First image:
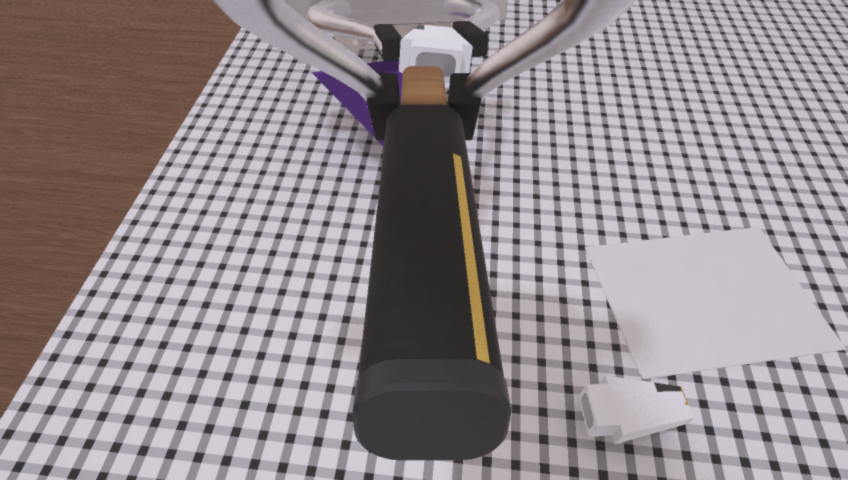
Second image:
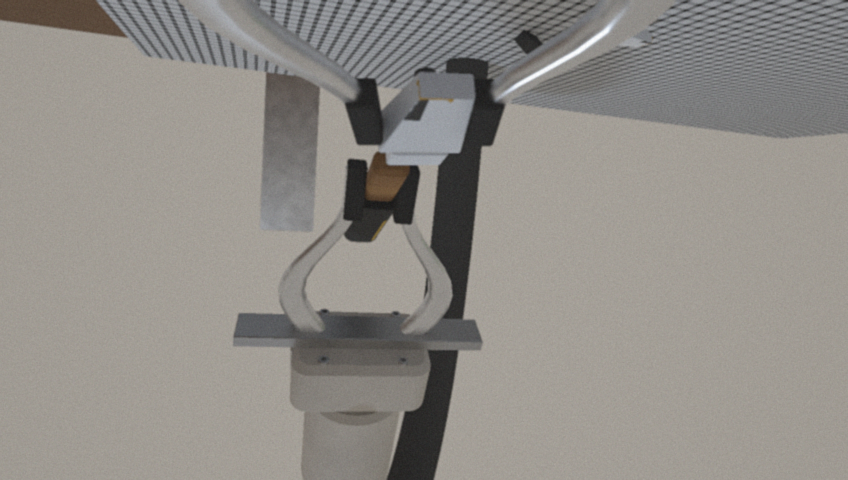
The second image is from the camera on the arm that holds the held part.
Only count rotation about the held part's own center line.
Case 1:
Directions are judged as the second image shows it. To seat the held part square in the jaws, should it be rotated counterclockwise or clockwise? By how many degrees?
4 degrees clockwise
